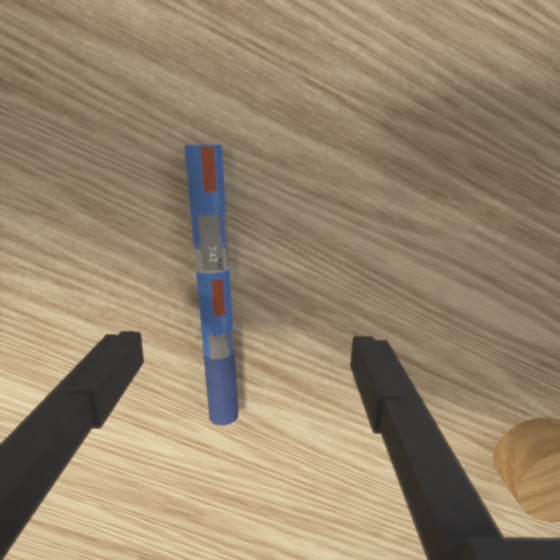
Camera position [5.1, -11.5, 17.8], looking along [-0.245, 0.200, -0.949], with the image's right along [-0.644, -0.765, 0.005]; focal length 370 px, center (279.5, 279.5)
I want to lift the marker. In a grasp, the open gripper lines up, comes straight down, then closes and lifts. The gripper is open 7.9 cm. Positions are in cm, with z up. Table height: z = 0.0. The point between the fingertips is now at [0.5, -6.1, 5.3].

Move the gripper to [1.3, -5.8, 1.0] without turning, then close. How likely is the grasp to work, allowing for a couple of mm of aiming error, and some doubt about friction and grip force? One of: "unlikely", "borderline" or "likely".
borderline

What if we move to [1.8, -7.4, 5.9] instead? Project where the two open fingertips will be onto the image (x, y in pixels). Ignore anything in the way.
[135, 310] and [362, 314]

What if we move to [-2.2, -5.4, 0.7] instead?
[204, 348] and [356, 351]
